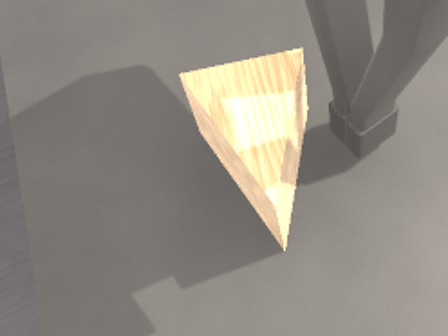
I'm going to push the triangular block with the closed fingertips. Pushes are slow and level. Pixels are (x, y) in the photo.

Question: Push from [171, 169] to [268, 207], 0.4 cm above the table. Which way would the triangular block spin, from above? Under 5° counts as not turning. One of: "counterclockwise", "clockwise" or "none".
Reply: counterclockwise
